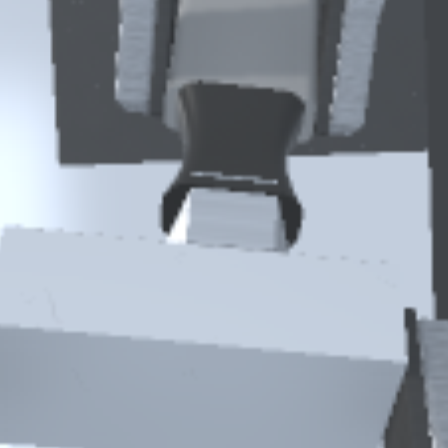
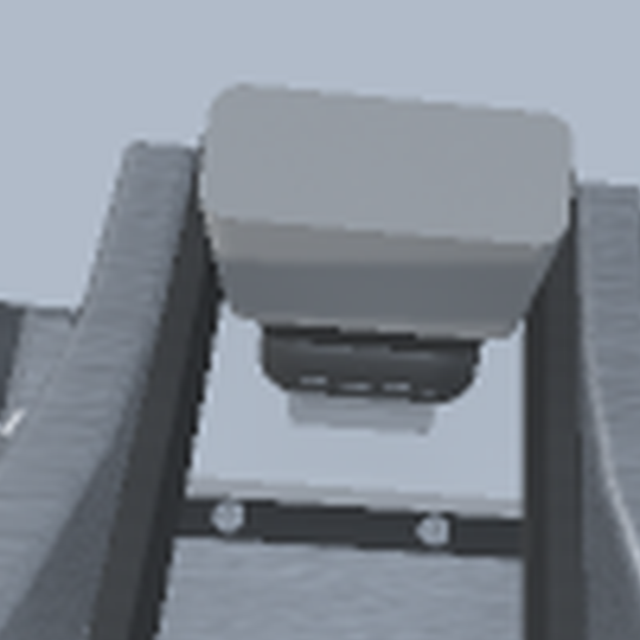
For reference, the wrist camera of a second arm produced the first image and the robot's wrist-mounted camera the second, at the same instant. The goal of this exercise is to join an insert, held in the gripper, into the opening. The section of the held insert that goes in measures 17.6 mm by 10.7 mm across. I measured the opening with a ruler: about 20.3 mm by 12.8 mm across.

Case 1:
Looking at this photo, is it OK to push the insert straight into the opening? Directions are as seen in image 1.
Yes. It's lined up and straight, so push it straight in.
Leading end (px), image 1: [227, 271]
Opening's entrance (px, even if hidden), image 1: [223, 302]
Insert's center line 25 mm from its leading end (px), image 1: [237, 146]
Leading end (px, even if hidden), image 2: [369, 354]
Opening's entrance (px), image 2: [366, 364]
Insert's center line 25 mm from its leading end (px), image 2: [375, 295]
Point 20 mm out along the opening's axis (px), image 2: [370, 320]
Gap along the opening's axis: 0.52 cm
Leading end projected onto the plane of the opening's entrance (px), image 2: [368, 365]
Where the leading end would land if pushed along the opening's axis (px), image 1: [224, 302]
